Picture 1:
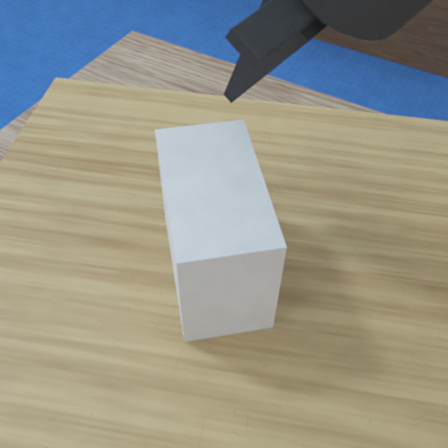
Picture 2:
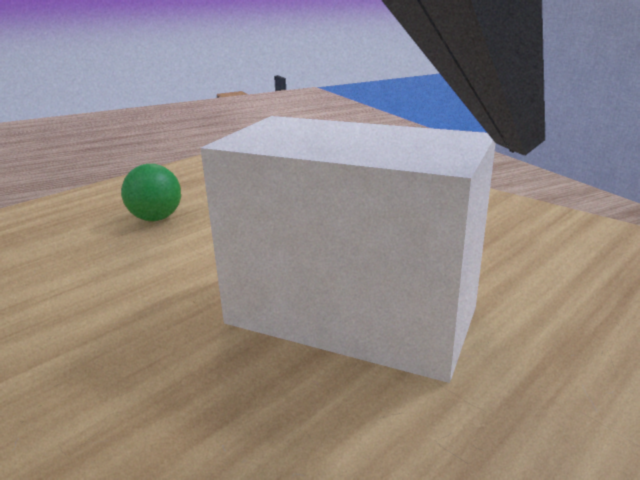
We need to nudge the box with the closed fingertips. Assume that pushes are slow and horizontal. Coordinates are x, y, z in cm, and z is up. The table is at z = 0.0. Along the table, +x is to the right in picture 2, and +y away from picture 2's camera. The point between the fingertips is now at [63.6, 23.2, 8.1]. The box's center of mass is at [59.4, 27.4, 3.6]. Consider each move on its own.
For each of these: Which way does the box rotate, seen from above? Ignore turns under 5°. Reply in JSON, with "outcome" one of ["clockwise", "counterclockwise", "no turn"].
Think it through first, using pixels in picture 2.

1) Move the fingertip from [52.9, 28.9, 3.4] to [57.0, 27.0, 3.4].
Center of mass: [350, 235]
Path: [188, 226] to [285, 244]
Looking along the push, its line passes 1.3 cm right of the center of mass.
Pushing on the right turns it counterclockwise.
Answer: {"outcome": "counterclockwise"}

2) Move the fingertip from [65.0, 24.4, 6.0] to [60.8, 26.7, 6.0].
Center of mass: [350, 235]
Path: [542, 199] to [394, 177]
Looking along the push, its line passes 0.1 cm right of the center of mass.
That leaves almost no lever to turn it.
Answer: {"outcome": "no turn"}
